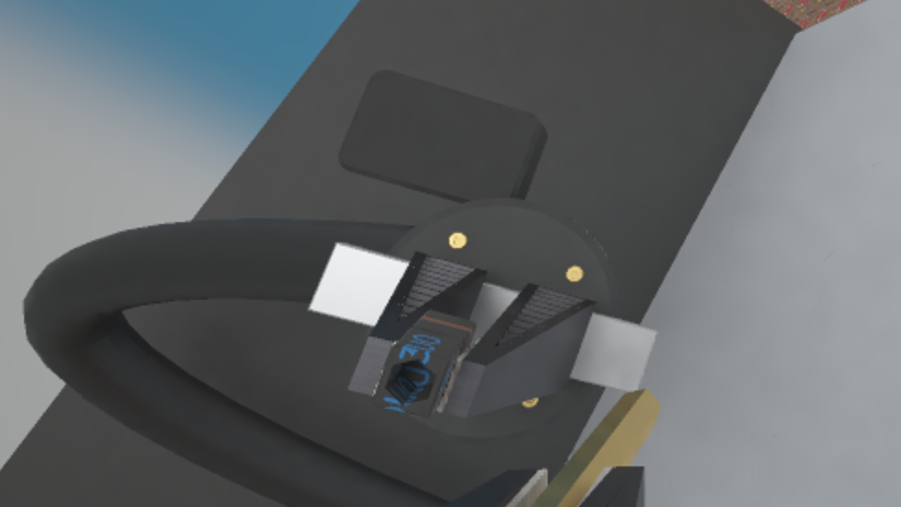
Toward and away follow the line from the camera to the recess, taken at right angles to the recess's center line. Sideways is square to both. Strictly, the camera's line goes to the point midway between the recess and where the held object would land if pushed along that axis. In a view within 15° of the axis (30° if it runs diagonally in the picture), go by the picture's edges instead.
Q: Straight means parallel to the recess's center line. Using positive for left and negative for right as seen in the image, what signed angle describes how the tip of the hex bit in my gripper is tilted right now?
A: -12°

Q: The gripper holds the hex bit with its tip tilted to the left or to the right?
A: The tip is tilted to the right.

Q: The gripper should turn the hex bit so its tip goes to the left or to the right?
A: So the tip goes to the left.

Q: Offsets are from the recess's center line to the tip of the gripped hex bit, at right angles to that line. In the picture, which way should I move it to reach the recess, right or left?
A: left
